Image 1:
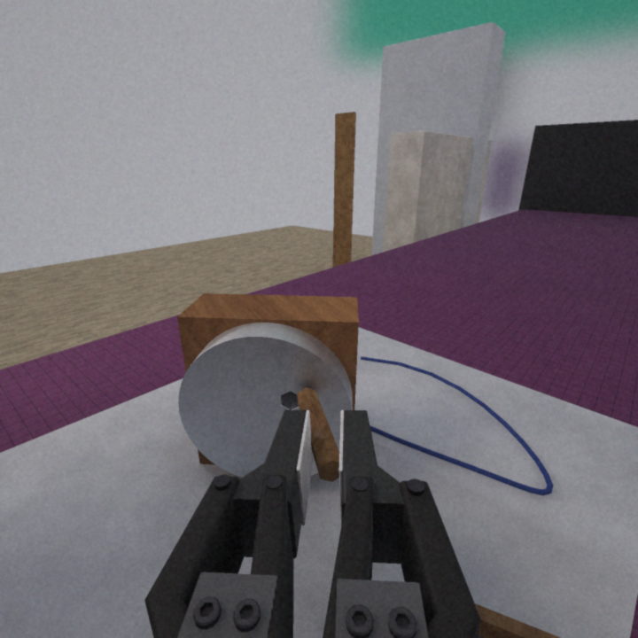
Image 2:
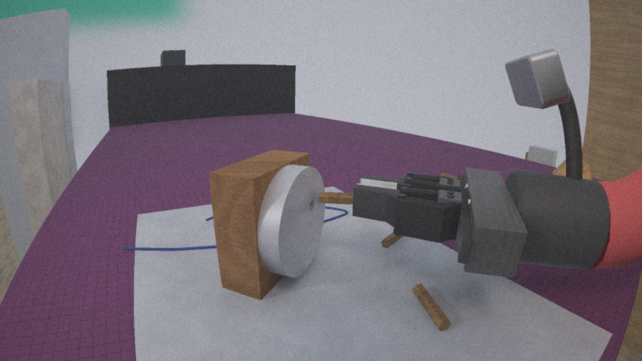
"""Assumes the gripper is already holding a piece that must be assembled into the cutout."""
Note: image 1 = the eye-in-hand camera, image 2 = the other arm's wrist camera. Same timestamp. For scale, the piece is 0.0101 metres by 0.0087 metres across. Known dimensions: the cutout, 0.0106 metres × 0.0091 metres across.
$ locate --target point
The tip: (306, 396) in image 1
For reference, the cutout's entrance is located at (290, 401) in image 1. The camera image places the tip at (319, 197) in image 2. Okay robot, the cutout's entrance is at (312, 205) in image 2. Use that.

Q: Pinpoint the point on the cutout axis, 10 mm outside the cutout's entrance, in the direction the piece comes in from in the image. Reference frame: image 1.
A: (287, 414)
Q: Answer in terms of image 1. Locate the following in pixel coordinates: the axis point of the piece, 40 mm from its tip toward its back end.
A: (327, 458)
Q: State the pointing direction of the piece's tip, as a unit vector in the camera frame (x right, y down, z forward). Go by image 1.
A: [-0.21, -0.37, 0.90]
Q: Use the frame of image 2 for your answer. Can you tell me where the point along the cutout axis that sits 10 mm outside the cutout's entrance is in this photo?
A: (323, 207)
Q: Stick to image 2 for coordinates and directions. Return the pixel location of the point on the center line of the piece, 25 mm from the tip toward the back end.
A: (350, 198)
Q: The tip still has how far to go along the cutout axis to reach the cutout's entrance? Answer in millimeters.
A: 2.7 mm
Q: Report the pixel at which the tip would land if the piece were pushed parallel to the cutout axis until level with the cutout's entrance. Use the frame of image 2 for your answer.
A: (316, 196)
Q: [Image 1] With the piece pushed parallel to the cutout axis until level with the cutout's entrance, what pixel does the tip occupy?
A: (307, 393)
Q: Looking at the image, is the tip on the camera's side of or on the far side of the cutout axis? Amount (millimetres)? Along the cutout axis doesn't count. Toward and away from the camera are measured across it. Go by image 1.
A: camera's side, 6.3 mm
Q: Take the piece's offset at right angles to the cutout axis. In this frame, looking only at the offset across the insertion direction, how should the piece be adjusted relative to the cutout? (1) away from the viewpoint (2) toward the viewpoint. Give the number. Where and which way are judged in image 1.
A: 1
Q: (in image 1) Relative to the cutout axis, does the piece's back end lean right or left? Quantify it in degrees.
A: right, 16.8 degrees
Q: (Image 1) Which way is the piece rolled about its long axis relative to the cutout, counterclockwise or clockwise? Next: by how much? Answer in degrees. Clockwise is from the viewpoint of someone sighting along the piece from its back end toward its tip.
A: counterclockwise, 2.9 degrees
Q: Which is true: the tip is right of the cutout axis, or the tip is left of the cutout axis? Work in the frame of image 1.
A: right
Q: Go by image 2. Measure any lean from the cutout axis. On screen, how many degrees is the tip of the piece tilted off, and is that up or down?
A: 6.0°, down
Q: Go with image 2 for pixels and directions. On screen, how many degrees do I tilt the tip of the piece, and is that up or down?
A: 6.0°, up
